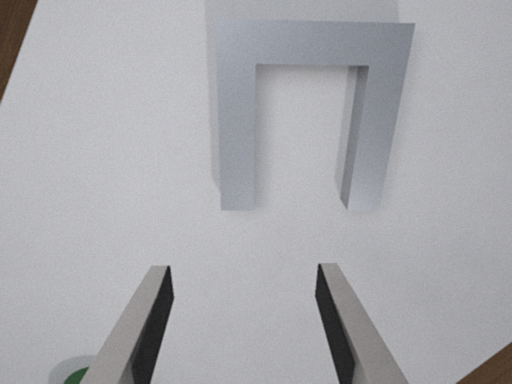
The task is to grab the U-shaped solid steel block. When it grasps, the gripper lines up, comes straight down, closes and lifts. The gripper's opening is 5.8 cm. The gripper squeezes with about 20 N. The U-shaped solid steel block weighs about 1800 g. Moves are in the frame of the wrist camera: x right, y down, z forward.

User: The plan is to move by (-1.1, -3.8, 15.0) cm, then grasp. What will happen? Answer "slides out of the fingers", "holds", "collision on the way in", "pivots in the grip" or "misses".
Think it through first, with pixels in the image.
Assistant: Open fingertips: (204, 189) and (271, 189)
Their height above the table: 0.8 cm
Way in: clear.
The fingers overlap it by 1.5 cm from their tips.
Width at the pads: 2.6 cm
Once gripped, the pads press on it head-on.
Weight: about 1800 g
Center of mass: (306, 107), 8.8 cm horizontally from the middle of where it's gripped
That's more twist than the pads can resist.
Answer: pivots in the grip

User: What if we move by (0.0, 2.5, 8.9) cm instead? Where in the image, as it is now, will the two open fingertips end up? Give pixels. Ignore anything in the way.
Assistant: (206, 283) and (291, 281)

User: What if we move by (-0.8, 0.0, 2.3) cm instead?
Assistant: (168, 268) and (290, 266)

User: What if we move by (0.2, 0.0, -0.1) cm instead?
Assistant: (177, 282) and (321, 280)

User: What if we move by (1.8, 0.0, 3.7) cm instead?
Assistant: (226, 261) and (338, 260)
